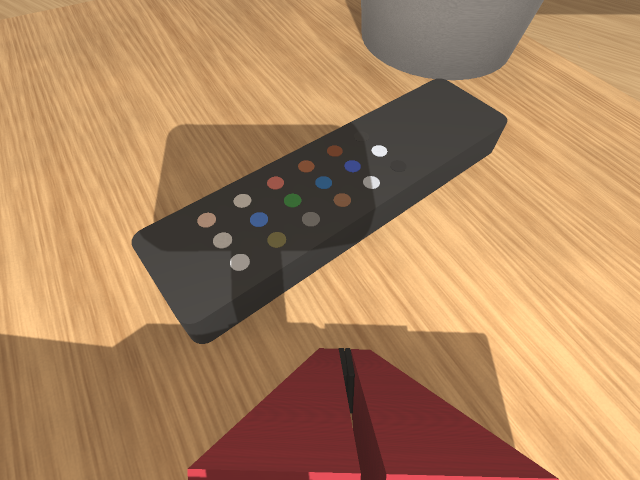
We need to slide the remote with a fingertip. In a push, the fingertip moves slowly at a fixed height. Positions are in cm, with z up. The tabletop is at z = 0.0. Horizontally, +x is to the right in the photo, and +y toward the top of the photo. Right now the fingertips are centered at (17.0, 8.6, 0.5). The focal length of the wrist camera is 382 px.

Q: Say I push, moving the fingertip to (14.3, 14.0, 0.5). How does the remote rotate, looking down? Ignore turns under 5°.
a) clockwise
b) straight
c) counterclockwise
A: a
